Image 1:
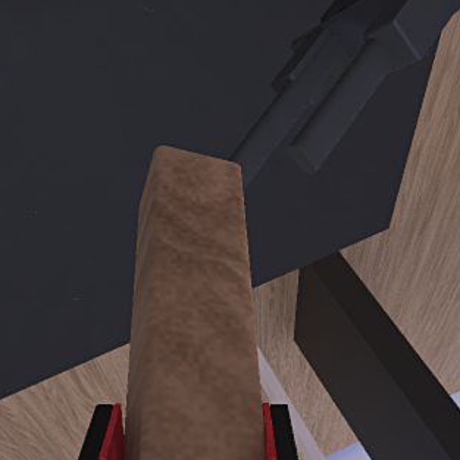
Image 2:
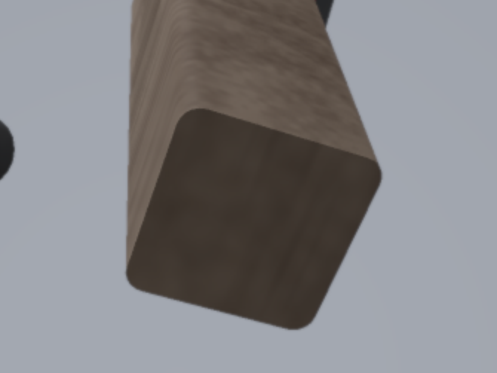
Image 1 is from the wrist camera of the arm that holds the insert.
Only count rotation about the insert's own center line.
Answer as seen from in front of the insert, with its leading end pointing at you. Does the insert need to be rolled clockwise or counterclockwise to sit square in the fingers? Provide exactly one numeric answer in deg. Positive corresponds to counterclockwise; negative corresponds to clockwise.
-18.0
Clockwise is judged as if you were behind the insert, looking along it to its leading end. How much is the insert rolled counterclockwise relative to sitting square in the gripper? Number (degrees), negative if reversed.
-18.0
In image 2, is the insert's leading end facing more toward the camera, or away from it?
Toward
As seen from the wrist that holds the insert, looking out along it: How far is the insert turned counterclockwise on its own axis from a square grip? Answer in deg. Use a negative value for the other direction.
-18.0
